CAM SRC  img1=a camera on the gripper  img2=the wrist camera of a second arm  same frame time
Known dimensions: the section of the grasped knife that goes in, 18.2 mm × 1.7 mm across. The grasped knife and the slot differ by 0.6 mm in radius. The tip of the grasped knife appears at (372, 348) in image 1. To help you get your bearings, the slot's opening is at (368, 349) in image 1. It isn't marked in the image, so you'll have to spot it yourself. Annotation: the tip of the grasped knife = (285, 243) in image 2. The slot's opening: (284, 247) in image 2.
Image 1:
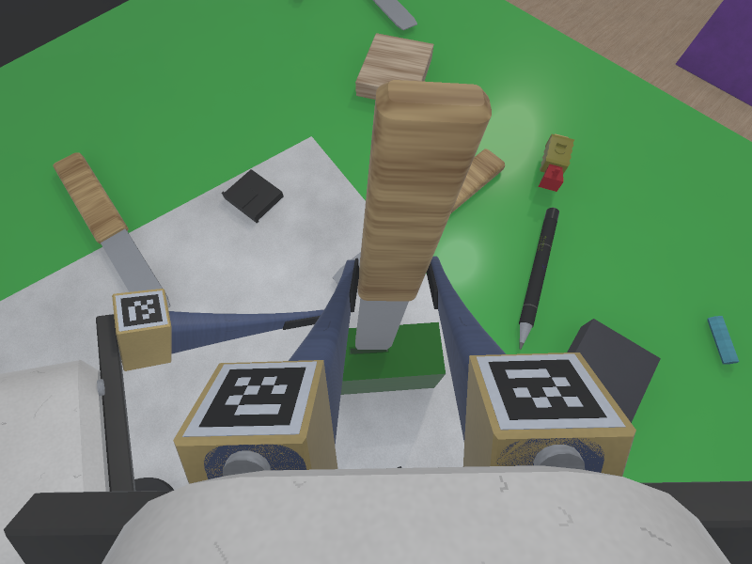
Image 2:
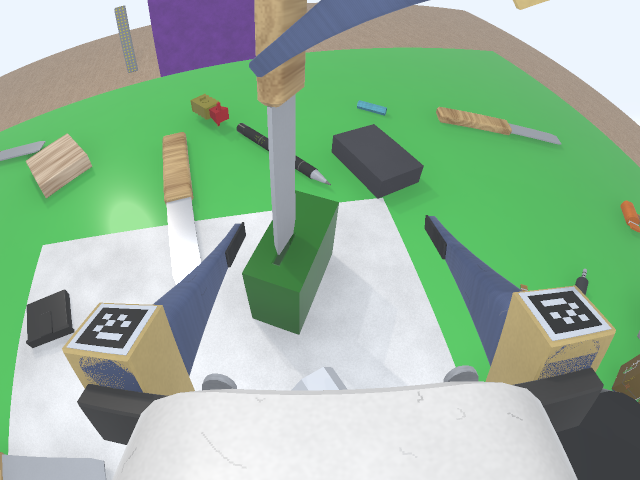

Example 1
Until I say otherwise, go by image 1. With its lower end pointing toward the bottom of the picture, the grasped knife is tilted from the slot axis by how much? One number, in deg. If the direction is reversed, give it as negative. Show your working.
Lower end at (372, 348)
50 mm back along its center line: (381, 312)
If it were straight, that would be at (371, 318)
The difference has a component of 5.5 px toward the top of the picture
At about 2.35 px/mm, that's 5.5 / 2.35 = 2.3 mm
Its upper end leans asin(2.3 / 50) = 3° that way, so its lower end points toward the bottom of the picture
Answer: 3
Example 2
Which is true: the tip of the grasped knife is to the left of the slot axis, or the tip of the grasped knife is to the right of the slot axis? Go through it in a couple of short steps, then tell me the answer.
Lower end at (372, 348), slot at (368, 349)
Gap along the axis ≈ 0.8 mm
Pushed straight in, it lands at (372, 349)
Its miss has a component of 3.5 px to the right
Scale that way ≈ 1.94 px/mm
Offset = 3.5 / 1.94 = 1.8 mm
Answer: Right
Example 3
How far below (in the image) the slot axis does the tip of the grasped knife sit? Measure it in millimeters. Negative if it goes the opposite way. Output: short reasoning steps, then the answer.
Lower end at (372, 348), slot at (368, 349)
Gap along the axis ≈ 0.8 mm
Pushed straight in, it lands at (372, 349)
Its miss has a component of 0.4 px toward the top of the picture
Scale that way ≈ 1.9 px/mm
Offset = 0.4 / 1.9 = 0.2 mm
Answer: -0.2
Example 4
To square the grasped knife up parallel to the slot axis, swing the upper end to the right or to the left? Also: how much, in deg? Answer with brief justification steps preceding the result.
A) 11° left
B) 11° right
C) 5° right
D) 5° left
Lower end at (372, 348)
50 mm back along its center line: (381, 312)
If it were straight, that would be at (371, 318)
The difference has a component of 10.3 px to the right
At about 2.47 px/mm, that's 10.3 / 2.47 = 4.2 mm
Its upper end leans asin(4.2 / 50) = 5° that way, so its lower end points to the left
Answer: D
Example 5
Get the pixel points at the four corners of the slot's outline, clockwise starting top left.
(349, 348), (387, 345), (387, 351), (350, 353)
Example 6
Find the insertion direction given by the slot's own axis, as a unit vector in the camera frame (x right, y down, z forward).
[0.00, 0.40, 0.92]
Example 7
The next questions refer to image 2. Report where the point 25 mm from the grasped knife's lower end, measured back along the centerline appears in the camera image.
(284, 201)
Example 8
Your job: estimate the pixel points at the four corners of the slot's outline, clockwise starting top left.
(289, 231), (294, 233), (279, 264), (273, 262)
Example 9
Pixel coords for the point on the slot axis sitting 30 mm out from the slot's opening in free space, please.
(282, 201)
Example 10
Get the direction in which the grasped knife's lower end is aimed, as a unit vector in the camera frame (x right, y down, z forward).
[-0.04, 0.70, 0.71]
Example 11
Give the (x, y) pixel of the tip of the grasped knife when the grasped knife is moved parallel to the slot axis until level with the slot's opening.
(285, 244)
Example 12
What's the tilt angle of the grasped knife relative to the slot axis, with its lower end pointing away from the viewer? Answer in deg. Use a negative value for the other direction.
-5
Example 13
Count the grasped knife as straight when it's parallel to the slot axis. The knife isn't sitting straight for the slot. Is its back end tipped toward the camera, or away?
Away
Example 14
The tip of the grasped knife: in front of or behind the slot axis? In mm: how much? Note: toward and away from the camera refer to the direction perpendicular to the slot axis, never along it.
1.7 mm behind
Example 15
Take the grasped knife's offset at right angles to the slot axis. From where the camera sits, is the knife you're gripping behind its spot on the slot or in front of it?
Behind
